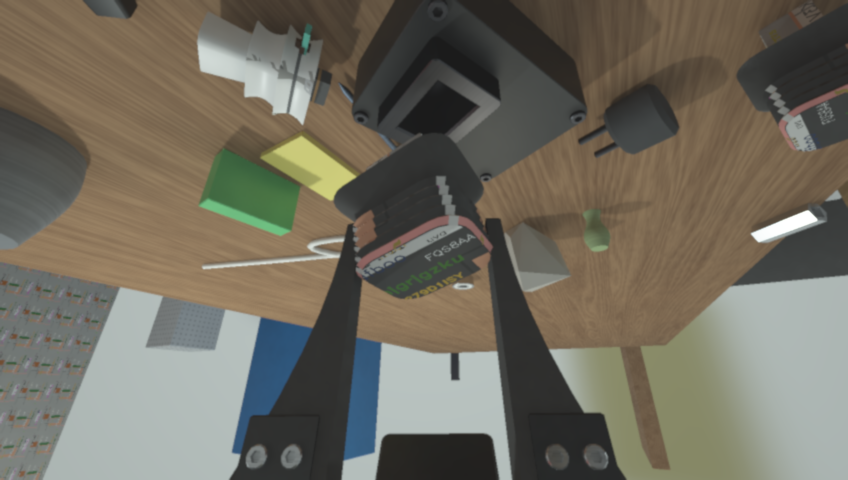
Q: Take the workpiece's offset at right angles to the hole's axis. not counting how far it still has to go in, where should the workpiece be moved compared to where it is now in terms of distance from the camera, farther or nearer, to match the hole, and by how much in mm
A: nearer, 1.7 mm

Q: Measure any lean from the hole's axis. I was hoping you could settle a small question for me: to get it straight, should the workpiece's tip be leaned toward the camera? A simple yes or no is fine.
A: Yes

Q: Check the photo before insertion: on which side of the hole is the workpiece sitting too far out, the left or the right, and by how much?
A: The left, 12.8 mm

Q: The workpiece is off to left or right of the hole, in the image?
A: Left

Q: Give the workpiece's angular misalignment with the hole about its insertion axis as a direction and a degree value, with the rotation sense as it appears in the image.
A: clockwise 25 deg

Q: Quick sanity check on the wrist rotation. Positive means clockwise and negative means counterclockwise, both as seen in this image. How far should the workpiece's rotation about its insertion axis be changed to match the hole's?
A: -25°

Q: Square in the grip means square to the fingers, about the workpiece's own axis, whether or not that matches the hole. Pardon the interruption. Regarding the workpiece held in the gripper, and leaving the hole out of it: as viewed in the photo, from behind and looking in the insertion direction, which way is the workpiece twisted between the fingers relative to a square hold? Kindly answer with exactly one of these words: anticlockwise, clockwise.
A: anticlockwise

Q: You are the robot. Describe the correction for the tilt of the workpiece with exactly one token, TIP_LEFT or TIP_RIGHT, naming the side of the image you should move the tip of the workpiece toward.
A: TIP_RIGHT
